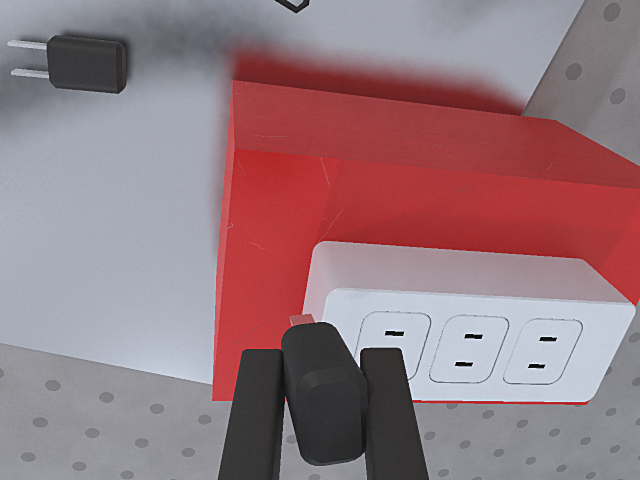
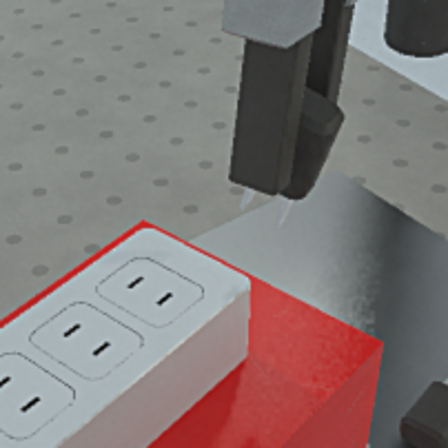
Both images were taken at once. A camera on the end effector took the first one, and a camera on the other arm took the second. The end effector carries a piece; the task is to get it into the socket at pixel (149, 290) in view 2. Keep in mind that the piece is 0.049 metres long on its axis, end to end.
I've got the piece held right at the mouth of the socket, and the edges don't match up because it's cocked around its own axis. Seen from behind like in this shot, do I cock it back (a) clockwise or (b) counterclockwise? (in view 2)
a
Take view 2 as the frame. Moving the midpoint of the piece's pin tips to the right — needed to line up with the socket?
No
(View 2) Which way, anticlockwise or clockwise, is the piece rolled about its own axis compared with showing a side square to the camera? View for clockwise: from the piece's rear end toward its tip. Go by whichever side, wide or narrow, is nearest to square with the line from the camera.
Clockwise
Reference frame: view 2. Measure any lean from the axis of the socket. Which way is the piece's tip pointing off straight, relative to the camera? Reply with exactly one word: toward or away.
away
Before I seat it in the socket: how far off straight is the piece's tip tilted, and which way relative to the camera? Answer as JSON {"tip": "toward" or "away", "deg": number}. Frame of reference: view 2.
{"tip": "away", "deg": 10}
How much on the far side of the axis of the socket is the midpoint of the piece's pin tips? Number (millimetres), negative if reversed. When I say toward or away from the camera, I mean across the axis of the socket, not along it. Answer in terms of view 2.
17.3
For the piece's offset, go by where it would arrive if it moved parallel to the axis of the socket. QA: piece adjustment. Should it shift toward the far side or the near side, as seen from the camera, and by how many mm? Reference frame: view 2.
Near side, 17.3 mm
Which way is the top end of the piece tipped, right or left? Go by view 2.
It's tipped right.
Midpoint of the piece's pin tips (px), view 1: (301, 337)
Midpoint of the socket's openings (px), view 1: (390, 348)
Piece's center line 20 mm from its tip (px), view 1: (312, 365)
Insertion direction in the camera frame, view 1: [-0.14, -0.47, 0.87]
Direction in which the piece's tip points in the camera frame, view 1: [-0.18, -0.20, 0.96]
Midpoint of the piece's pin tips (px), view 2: (262, 213)
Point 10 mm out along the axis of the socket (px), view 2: (148, 267)
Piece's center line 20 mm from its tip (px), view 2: (279, 171)
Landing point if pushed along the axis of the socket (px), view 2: (260, 257)
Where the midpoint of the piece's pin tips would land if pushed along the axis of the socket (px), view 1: (295, 302)
